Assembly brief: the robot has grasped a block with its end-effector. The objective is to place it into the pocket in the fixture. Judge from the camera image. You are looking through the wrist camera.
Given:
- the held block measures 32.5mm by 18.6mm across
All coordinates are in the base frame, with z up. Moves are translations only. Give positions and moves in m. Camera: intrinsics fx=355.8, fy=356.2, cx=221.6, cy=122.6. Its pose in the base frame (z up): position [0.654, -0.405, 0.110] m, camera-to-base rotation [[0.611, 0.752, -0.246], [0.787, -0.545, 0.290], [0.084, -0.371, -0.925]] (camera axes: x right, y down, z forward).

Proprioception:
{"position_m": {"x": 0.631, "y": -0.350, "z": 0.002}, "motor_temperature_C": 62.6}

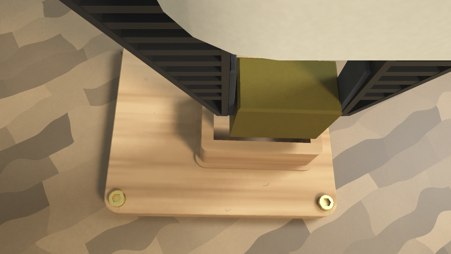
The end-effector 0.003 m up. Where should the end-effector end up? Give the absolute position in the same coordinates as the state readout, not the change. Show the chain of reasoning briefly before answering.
Now at {"x": 0.631, "y": -0.350, "z": 0.002}
Move by {"x": 0.000, "y": 0.000, "z": 0.003}
x: 0.631 + 0.000 = 0.631
y: -0.350 + 0.000 = -0.350
z: 0.002 + 0.003 = 0.005
Answer: {"x": 0.631, "y": -0.350, "z": 0.005}
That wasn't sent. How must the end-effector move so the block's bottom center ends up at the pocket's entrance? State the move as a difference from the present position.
{"x": -0.005, "y": 0.000, "z": -0.006}
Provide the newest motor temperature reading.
62.6 C
